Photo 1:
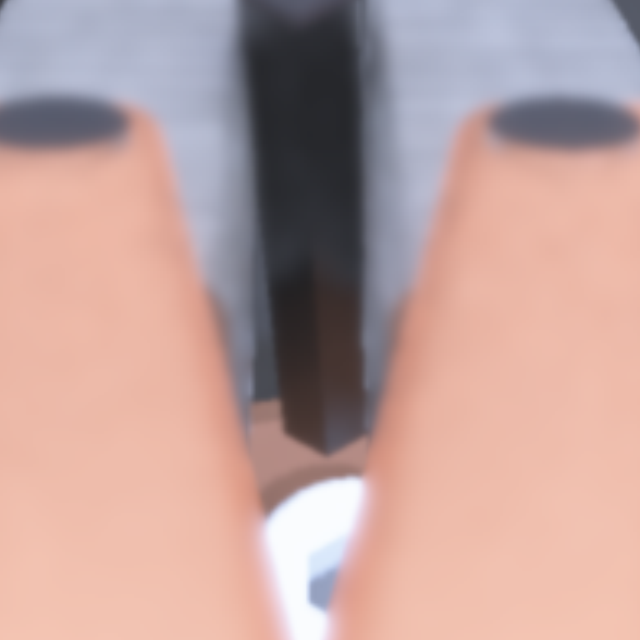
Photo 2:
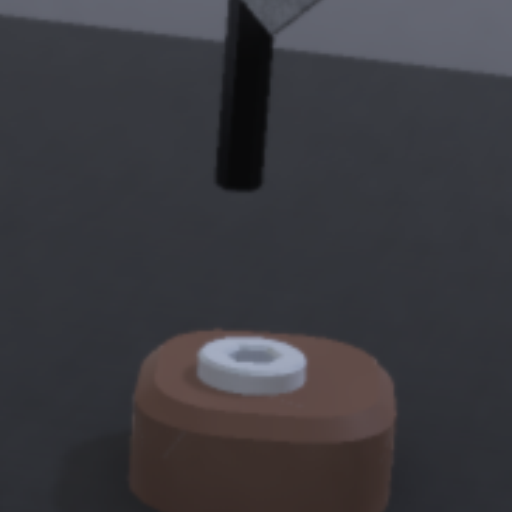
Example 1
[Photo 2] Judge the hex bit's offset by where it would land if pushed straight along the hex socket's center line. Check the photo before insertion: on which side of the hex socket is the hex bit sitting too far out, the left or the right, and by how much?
The left, 2.6 mm
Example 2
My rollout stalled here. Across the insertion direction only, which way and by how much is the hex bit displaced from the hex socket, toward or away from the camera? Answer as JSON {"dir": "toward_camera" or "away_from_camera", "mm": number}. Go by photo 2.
{"dir": "toward_camera", "mm": 1.3}
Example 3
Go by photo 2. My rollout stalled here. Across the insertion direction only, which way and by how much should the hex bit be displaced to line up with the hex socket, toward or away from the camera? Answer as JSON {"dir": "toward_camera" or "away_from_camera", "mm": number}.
{"dir": "away_from_camera", "mm": 1.3}
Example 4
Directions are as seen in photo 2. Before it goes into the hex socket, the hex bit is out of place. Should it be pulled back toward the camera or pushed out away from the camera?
Pushed out
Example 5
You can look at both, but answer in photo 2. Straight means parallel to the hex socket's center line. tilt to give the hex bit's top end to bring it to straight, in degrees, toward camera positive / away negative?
-2°
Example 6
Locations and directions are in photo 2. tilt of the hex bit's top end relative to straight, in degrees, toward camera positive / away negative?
+2°
